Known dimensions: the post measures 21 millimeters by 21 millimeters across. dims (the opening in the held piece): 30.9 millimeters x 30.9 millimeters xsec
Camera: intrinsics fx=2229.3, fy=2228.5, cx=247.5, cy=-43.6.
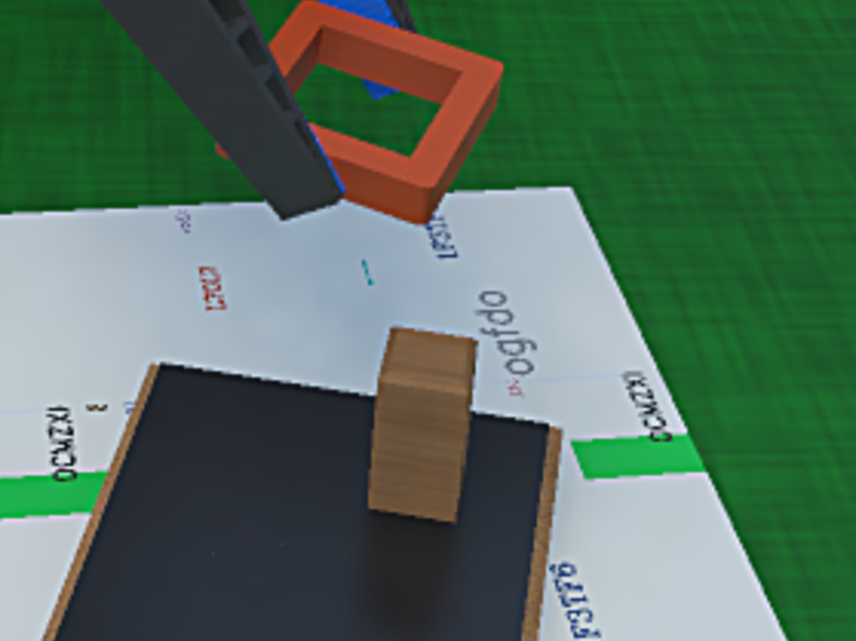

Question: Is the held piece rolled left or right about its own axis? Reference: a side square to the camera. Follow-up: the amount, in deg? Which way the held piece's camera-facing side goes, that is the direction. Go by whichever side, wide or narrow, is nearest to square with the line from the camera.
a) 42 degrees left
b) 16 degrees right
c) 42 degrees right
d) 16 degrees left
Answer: d
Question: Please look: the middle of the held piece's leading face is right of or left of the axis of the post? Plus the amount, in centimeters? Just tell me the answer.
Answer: 1.90 cm left
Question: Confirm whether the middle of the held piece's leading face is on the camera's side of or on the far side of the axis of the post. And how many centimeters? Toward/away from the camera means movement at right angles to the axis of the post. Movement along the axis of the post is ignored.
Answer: 3.77 cm to the camera's side
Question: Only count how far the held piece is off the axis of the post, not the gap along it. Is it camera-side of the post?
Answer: Yes.
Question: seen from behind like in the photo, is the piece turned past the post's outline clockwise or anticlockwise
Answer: clockwise
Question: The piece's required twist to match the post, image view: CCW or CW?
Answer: CCW
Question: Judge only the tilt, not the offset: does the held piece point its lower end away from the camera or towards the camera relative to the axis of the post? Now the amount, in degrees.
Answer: 7 degrees away
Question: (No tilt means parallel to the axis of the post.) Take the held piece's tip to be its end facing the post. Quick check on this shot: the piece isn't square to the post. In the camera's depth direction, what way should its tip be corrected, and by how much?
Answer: Toward the camera, 7°
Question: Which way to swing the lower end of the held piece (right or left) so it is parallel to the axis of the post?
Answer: right
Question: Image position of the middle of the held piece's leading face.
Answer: (359, 127)
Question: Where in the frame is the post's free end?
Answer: (429, 353)
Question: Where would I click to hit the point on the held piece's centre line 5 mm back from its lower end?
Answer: (361, 108)
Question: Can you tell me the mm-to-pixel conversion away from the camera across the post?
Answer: 2.6
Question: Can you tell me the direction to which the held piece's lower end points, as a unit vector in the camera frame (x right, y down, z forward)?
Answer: [-0.09, 0.82, 0.57]
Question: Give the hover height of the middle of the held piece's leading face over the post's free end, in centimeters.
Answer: 8.35
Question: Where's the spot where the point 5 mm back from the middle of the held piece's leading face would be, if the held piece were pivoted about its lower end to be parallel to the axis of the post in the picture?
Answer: (360, 106)
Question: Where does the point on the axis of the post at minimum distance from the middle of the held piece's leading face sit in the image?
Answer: (457, 42)
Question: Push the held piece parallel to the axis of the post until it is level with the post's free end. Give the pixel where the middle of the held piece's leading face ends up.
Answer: (336, 451)
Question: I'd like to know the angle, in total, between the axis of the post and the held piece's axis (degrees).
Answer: 8
